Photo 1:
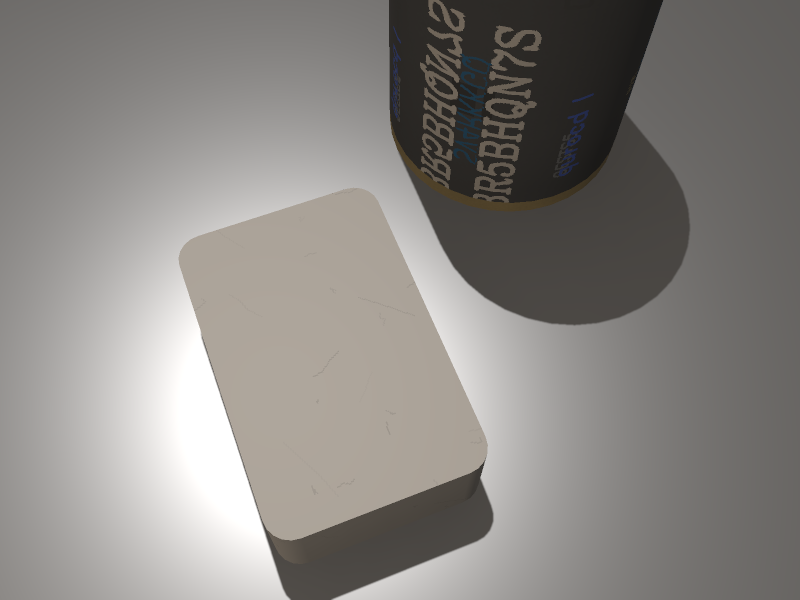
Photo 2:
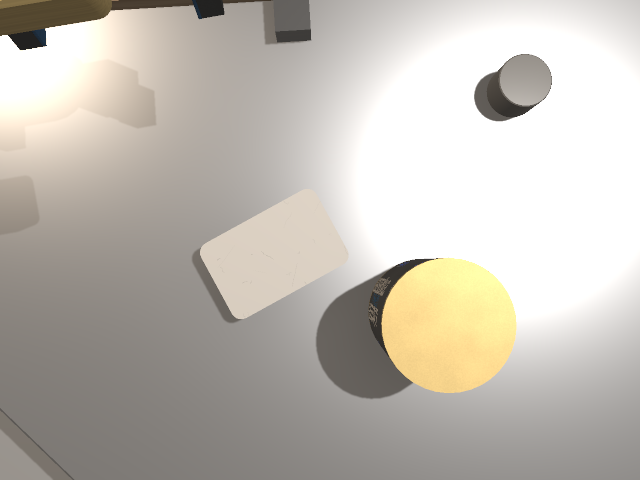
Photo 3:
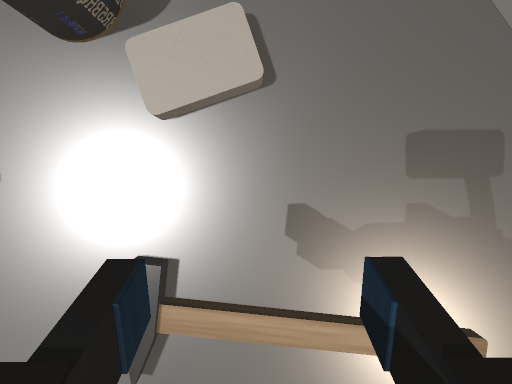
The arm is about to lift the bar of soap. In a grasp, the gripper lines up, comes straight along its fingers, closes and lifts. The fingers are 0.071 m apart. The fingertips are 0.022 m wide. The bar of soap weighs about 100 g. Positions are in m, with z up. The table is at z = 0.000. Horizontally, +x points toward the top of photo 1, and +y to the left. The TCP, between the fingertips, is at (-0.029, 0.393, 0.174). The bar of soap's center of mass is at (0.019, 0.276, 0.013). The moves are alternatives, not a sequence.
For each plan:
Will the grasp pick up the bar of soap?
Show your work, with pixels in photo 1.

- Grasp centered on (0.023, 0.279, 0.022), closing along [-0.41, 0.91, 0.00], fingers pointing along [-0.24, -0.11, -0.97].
Open fingertips: (184, 388) and (437, 288)
Their height above the table: 0.022 m
Way in: clear.
The fingers overlap it by 0.007 m from their tips.
Width at the pads: 0.057 m
Once gripped, the pads press on it head-on.
Weight: about 100 g
Center of mass: (328, 367)
The pads can hold that.
Answer: Yes

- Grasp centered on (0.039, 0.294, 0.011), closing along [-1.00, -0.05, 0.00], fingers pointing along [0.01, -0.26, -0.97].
Open fingertips: (269, 197) and (265, 422)
Their height above the table: 0.011 m
Way in: a finger hits the bar of soap at (225, 405).
Answer: No
